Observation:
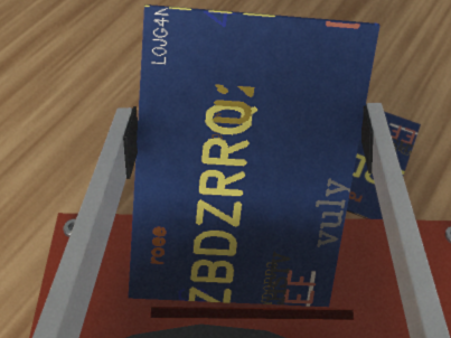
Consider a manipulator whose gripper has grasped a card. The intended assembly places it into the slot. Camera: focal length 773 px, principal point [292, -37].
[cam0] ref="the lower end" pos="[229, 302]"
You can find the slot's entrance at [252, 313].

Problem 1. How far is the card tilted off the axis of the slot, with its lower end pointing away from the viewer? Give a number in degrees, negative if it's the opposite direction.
-17
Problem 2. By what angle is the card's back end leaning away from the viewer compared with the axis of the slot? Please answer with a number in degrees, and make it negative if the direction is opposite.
+17
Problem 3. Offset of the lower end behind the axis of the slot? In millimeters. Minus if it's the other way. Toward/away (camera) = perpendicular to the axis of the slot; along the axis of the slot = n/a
-1
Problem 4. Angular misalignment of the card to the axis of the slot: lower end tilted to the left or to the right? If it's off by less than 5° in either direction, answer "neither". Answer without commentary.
neither
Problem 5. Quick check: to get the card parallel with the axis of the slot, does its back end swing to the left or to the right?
Left
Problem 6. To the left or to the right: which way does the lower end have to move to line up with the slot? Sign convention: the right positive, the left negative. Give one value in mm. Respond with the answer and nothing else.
+6
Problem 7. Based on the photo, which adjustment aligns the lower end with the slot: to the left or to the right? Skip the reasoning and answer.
Right
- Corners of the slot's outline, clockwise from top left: [151, 307], [352, 309], [353, 319], [150, 317]
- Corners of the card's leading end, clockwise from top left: [133, 296], [323, 304], [324, 307], [133, 299]
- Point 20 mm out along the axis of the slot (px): [256, 275]
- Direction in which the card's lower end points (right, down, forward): [-0.12, 0.92, 0.37]
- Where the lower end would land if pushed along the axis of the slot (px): [228, 315]
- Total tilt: 17°
